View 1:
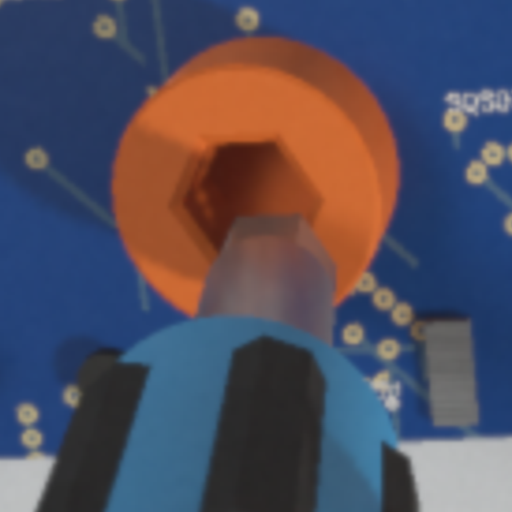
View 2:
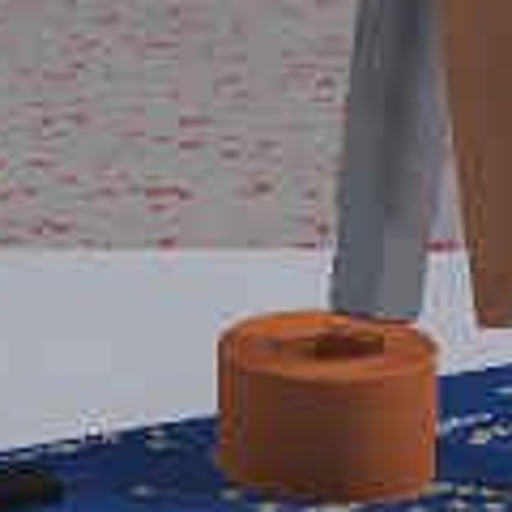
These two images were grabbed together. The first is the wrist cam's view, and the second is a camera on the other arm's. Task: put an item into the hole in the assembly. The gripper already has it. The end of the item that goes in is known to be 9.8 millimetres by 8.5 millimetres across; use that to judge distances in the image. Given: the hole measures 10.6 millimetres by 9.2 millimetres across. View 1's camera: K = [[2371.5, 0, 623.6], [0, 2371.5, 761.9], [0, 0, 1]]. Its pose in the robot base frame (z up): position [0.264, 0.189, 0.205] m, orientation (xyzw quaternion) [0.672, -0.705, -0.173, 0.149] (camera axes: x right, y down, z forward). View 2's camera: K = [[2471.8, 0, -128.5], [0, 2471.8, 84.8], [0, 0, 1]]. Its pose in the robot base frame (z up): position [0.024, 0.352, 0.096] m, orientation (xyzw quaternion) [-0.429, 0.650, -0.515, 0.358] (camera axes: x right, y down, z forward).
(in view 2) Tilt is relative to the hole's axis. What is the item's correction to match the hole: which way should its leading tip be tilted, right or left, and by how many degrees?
Right, 5 degrees

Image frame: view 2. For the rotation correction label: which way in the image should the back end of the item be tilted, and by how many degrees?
Left, 5°

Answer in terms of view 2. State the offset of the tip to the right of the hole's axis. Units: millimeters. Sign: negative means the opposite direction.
4

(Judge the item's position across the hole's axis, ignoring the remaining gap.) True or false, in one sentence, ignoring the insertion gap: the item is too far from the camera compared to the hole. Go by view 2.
False, it is not too far from the camera.

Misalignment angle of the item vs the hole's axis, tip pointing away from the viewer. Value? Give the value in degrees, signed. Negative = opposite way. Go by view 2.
-3
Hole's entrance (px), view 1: [246, 203]
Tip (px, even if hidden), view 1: [274, 267]
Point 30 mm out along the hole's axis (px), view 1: [172, 306]
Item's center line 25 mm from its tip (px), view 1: [258, 358]
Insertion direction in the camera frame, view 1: [0.02, -0.44, 0.90]
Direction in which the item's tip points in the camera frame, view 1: [-0.09, -0.44, 0.89]
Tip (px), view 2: [373, 313]
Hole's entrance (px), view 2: [327, 341]
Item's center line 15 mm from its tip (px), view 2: [391, 161]
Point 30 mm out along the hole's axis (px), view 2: [332, 41]
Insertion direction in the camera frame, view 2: [0.02, 0.98, 0.21]
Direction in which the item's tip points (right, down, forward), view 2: [-0.08, 0.98, 0.17]
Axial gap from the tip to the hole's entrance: 4 mm
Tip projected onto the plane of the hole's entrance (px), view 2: [372, 350]
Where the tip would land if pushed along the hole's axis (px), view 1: [281, 255]
